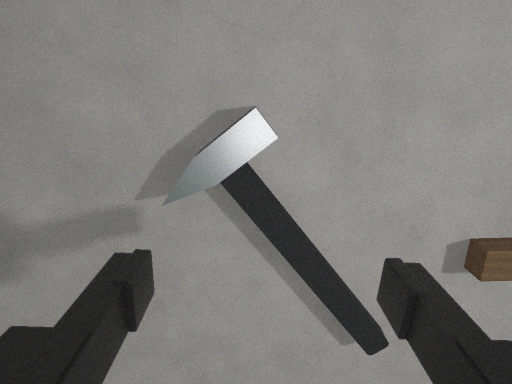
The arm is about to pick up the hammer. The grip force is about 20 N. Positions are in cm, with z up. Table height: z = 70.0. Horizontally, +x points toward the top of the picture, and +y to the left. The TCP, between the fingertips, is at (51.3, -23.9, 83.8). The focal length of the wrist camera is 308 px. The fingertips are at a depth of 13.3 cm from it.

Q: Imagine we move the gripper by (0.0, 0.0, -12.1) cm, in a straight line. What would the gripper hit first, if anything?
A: The hammer
